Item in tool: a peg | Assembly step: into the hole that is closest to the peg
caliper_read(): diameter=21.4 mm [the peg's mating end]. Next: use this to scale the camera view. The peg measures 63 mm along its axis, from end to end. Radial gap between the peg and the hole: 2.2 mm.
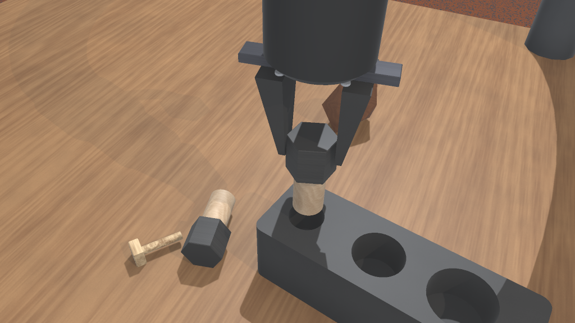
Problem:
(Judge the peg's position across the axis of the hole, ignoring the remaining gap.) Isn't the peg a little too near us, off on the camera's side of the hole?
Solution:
No
